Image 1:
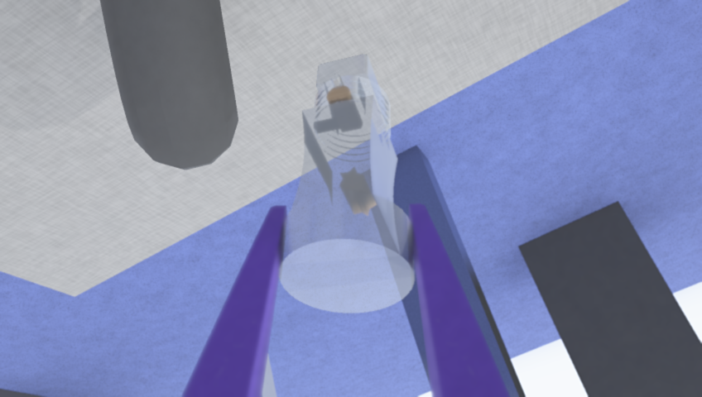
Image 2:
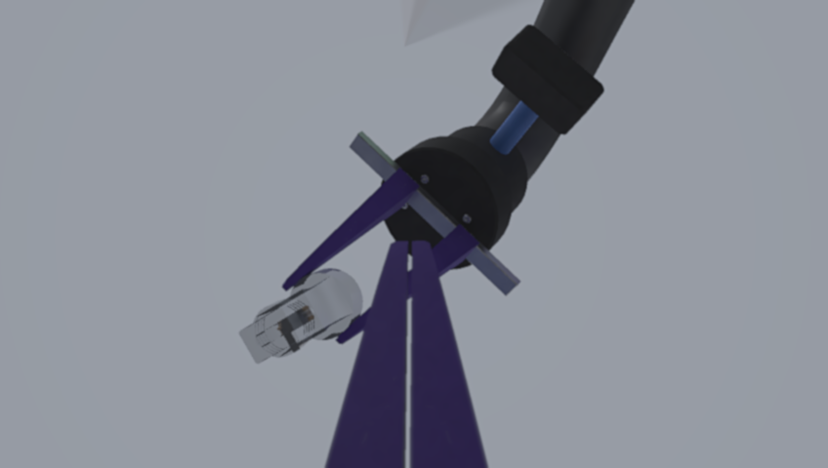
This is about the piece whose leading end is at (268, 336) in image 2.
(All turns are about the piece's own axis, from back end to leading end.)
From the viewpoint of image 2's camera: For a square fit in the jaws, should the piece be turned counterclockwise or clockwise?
counterclockwise
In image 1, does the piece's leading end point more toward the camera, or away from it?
away
